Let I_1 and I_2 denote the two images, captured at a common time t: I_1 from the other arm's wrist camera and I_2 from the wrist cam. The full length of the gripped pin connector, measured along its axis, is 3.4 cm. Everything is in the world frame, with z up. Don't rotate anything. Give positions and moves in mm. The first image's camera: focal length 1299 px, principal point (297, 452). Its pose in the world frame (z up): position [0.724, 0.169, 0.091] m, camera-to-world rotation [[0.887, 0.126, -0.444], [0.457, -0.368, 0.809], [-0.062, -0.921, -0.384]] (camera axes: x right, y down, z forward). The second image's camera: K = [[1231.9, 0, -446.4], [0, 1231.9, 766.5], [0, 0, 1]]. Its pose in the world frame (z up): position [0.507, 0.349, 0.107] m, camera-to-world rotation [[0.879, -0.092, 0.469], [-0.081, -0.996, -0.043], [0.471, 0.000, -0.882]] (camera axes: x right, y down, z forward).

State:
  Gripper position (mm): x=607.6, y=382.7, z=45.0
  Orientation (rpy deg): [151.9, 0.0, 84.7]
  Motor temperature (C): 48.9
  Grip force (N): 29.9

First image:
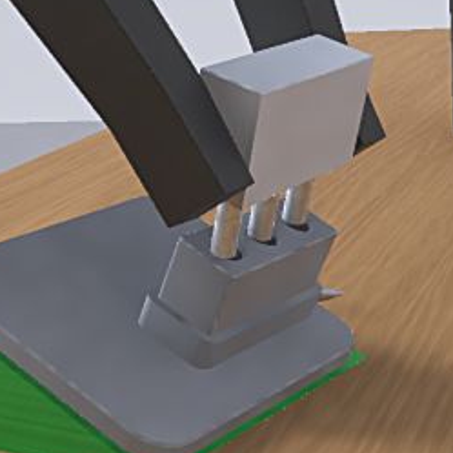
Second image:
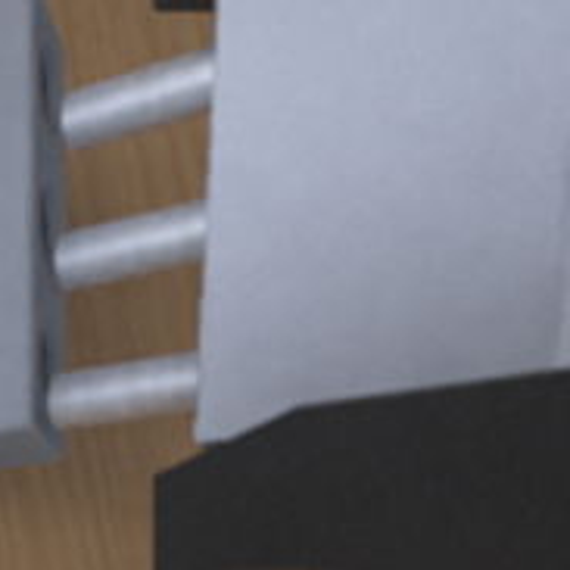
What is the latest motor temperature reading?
48.9 C
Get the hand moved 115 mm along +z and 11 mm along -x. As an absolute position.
x=596.6, y=382.7, z=160.0
